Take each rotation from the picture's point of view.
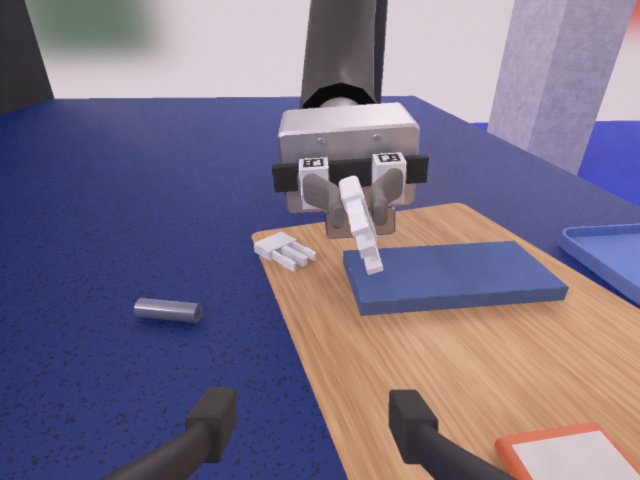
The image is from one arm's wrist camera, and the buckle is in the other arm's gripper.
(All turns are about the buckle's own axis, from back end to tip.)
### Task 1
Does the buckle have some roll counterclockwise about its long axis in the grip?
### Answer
yes

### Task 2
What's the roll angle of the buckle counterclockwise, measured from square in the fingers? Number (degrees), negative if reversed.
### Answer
17
